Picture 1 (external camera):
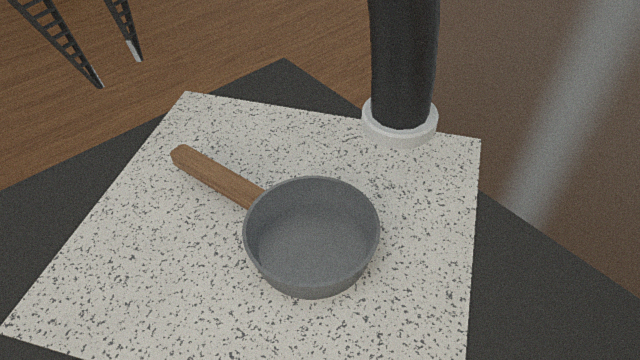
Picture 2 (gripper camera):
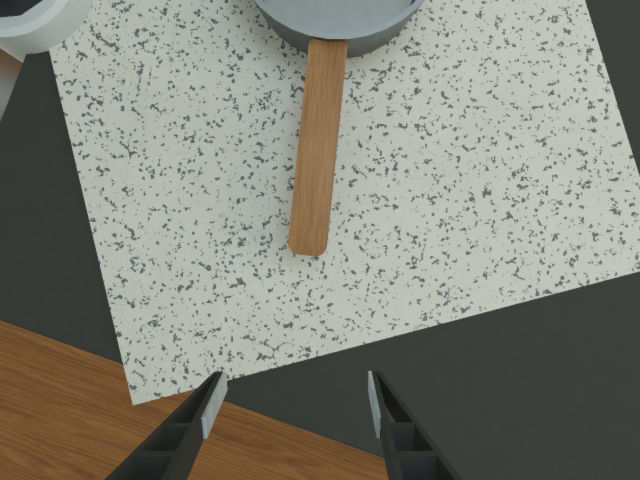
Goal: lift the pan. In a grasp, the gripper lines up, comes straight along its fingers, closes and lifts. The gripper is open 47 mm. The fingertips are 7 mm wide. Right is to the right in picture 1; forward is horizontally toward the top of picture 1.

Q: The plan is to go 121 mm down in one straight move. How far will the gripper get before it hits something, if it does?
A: About 112 mm
